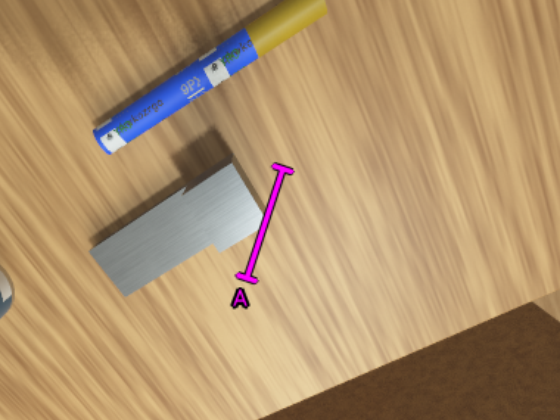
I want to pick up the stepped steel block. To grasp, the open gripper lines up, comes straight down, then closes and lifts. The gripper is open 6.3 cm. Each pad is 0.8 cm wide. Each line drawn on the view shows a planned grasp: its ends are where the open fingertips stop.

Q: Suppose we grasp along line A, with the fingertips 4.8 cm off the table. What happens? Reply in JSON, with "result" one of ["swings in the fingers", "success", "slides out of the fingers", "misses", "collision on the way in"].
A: {"result": "misses"}
